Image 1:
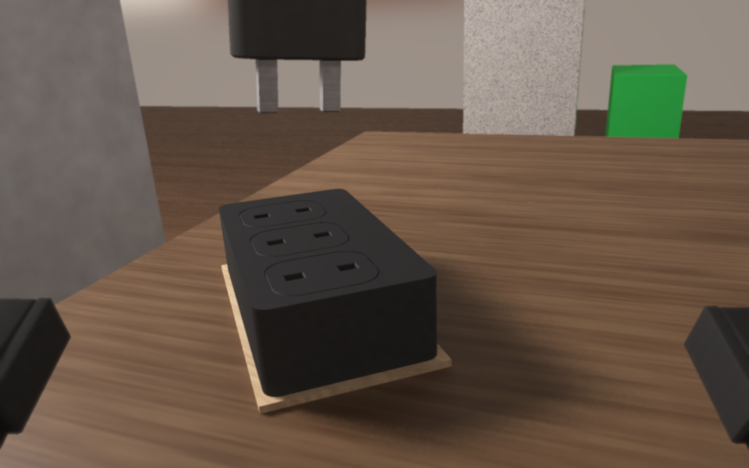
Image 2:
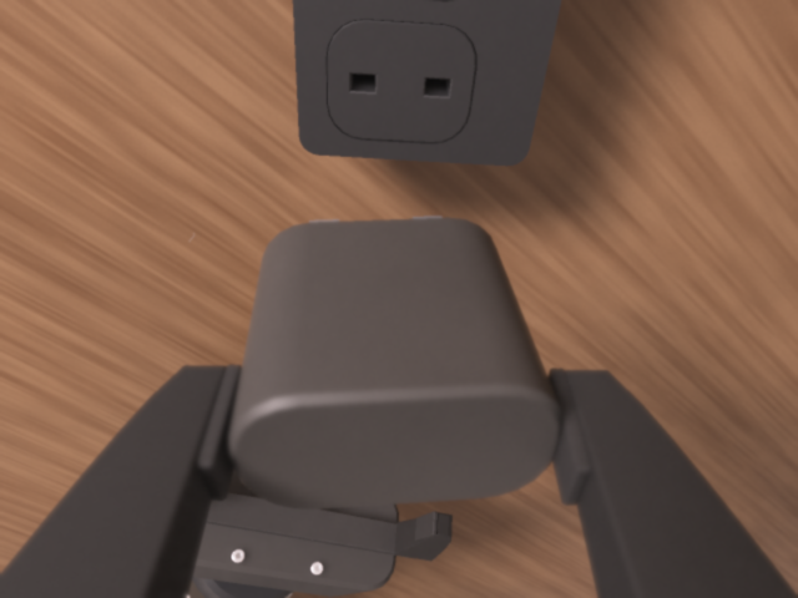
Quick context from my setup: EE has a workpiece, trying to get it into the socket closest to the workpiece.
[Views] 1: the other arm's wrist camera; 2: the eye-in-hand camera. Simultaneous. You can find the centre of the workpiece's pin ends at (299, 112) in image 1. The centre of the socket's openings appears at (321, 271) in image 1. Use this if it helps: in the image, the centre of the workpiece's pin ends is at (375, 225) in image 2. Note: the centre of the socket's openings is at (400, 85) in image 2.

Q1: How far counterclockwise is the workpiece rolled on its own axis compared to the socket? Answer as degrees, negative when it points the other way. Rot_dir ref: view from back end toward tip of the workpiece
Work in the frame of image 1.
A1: 3

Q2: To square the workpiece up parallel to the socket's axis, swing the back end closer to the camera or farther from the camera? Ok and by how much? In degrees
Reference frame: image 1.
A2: Closer, 1°

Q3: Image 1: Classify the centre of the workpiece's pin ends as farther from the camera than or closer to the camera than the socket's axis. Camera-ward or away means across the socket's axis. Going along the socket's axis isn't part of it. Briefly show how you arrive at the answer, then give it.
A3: Image 1: tip at (299, 112), socket at (321, 271)
Image 2: tip at (375, 225), socket at (400, 85)
Let g be the gap along the axis, d the offset away from image 1's camera, and s the offset to the right in image 1
s ≈ -2.8 mm
In image 1 it looks 55.3 mm out along the axis: 0.91 g + 0.41 d = 55.3
In image 2 it looks 28.2 mm out along the axis: 0.31 g - 0.91 d + 0.26 s = 28.2
Solving: g = 65.1 mm, d = -9.6 mm
=> Closer

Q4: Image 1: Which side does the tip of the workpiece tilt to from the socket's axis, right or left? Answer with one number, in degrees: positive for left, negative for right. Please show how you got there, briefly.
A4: Tip at (299, 112)
30 mm back along its center line: (298, 19)
If it were straight, that would be at (291, 19)
The difference has a component of 7.4 px right
At about 3.08 px/mm, that's 7.4 / 3.08 = 2.4 mm
Its back end leans asin(2.4 / 30) = 5° that way, so its tip points left
=> 5

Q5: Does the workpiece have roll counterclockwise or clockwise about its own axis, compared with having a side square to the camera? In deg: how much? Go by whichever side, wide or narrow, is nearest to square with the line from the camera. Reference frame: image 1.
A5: Counterclockwise, 15°

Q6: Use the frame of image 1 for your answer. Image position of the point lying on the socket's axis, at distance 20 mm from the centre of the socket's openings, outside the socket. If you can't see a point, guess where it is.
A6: (317, 224)

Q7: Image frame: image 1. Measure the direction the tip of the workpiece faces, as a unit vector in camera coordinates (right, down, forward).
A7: [-0.03, 0.94, 0.33]

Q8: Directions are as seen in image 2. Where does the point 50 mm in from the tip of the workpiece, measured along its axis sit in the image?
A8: (393, 397)

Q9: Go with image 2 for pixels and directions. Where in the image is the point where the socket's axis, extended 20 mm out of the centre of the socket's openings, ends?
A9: (400, 110)

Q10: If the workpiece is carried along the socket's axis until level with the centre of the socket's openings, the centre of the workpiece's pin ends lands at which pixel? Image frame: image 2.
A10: (382, 114)

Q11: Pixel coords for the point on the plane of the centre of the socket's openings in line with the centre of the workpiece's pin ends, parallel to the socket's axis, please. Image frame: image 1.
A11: (315, 282)
